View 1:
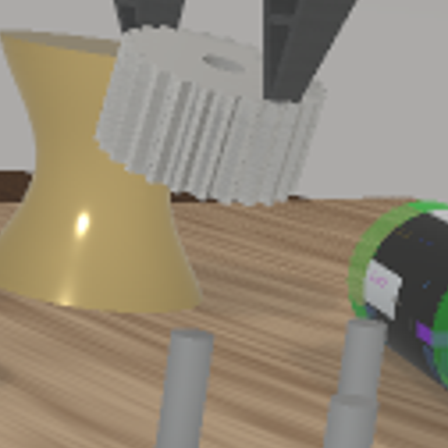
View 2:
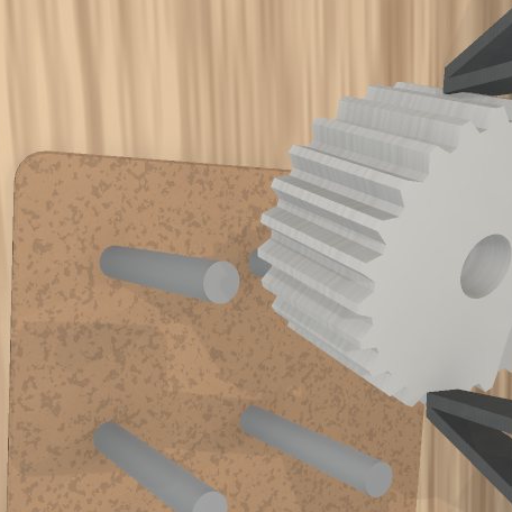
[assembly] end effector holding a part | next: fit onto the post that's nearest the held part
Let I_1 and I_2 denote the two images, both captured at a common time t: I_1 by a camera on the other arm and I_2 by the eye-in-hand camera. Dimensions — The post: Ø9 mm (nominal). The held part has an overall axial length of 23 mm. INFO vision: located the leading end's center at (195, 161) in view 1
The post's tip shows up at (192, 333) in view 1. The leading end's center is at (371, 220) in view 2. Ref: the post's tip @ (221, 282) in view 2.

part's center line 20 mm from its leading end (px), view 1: (221, 75)
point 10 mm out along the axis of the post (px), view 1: (199, 288)
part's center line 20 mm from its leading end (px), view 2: (470, 260)
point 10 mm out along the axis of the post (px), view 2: (250, 288)
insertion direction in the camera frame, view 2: [-0.45, -0.10, 0.89]
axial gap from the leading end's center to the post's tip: 3.5 cm
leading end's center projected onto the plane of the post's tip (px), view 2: (247, 215)
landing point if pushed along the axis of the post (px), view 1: (174, 316)

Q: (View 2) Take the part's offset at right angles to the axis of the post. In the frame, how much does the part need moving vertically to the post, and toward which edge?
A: 14 mm, toward the bottom edge

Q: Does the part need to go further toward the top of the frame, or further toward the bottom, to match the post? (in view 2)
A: Further toward the bottom

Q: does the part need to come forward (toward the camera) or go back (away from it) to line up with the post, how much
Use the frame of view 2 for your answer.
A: forward, 4 mm

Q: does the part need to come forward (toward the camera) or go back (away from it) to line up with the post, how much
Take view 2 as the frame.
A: forward, 4 mm

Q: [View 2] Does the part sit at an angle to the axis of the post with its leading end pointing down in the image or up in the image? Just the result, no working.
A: up

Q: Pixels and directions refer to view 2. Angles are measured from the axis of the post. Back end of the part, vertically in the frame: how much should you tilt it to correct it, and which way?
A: 14.7°, up

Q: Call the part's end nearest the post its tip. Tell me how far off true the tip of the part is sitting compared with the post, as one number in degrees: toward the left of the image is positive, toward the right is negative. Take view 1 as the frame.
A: 8.5°

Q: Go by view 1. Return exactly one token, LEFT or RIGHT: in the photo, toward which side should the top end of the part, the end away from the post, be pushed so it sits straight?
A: LEFT
